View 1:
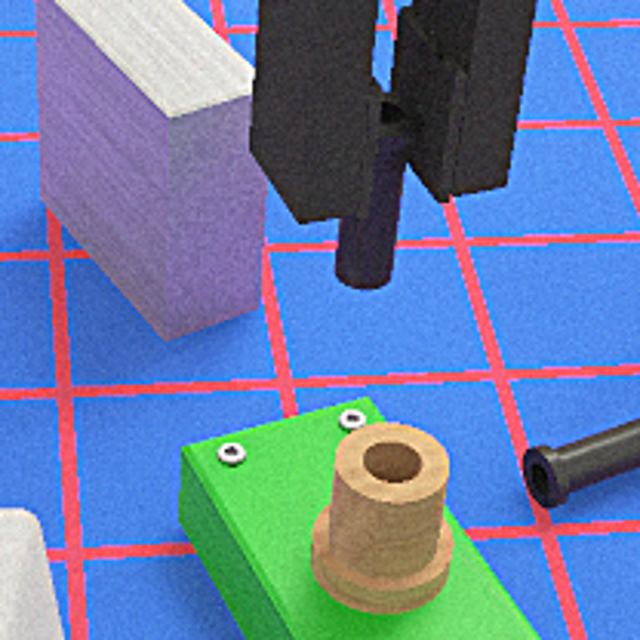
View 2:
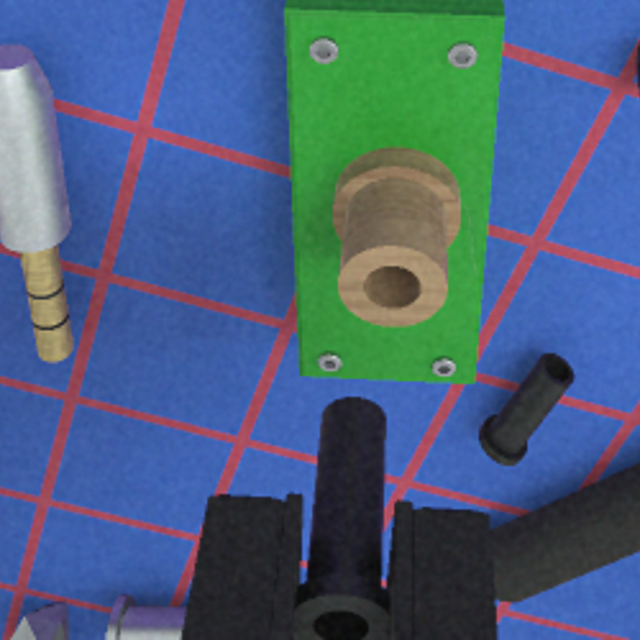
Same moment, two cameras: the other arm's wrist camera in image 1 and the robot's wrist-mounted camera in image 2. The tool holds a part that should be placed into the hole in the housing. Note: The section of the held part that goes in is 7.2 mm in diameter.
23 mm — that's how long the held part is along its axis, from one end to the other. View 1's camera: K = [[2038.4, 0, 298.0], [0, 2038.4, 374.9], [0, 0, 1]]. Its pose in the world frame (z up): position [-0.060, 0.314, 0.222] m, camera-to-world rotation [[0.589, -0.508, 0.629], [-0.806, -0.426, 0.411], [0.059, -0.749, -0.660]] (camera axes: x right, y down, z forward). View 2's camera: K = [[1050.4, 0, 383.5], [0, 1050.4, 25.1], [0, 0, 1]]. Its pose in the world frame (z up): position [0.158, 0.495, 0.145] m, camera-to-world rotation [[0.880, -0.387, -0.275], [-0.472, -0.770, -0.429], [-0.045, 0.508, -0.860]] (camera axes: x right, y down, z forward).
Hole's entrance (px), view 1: (392, 461)
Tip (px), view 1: (363, 272)
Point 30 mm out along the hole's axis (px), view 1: (415, 280)
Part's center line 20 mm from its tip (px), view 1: (378, 134)
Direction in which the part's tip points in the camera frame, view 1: [-0.07, 0.76, 0.64]
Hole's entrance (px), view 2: (392, 287)
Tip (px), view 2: (353, 419)
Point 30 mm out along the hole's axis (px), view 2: (382, 484)
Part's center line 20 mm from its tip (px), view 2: (343, 595)
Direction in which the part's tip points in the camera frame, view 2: [0.03, -0.49, 0.87]
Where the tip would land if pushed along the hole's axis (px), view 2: (368, 248)
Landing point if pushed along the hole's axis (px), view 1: (346, 434)
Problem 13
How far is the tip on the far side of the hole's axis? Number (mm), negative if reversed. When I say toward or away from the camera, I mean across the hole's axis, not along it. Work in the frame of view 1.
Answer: 4.1
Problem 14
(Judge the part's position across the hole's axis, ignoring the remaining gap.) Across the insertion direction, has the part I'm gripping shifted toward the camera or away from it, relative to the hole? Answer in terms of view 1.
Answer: It has shifted away from the camera.
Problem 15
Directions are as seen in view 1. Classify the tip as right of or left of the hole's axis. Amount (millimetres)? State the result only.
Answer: Left, 6.3 mm
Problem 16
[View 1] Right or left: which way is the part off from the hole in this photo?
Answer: It's off to the left.
